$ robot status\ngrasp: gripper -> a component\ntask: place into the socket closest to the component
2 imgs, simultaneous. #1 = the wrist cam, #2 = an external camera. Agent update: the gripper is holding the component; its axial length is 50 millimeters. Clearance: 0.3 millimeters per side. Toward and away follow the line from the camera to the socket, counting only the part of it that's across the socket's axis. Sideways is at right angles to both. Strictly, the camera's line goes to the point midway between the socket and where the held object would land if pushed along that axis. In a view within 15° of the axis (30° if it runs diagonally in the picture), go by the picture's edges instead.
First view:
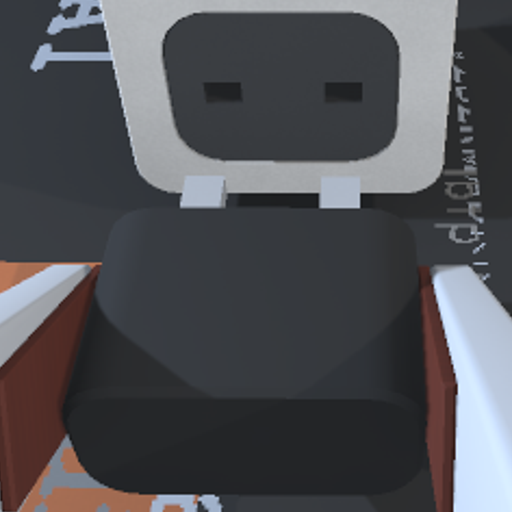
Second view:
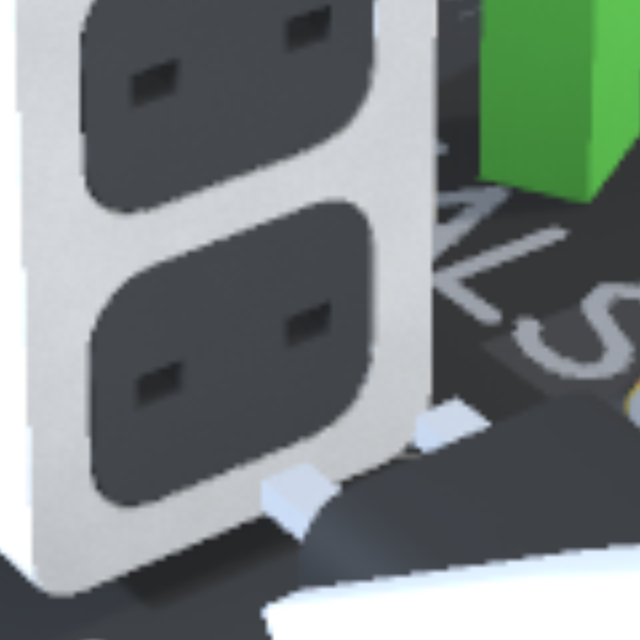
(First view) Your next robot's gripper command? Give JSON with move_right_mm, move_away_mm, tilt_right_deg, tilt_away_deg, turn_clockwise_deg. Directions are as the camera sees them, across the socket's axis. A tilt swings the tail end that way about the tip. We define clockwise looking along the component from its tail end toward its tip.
{"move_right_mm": 0.0, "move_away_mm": 0.0, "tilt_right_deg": 0, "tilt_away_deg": 0, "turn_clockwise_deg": 0}

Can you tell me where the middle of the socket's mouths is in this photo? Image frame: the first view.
(283, 93)

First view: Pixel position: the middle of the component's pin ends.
(273, 183)

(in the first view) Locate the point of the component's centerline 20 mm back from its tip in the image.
(264, 273)

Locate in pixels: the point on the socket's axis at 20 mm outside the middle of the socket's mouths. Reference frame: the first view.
(275, 164)

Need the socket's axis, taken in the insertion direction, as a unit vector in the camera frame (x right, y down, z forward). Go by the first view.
[0.01, -0.71, 0.71]

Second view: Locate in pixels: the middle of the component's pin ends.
(358, 451)

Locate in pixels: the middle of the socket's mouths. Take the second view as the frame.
(235, 354)

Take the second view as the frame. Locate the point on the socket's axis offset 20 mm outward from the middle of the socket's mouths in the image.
(334, 432)

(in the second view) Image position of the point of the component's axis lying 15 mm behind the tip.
(438, 513)

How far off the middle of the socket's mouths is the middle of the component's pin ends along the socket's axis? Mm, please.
24.7 mm

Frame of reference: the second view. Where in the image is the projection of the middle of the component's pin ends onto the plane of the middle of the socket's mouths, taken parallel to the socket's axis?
(235, 354)

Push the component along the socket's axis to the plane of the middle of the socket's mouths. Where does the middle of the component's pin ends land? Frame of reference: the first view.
(283, 92)
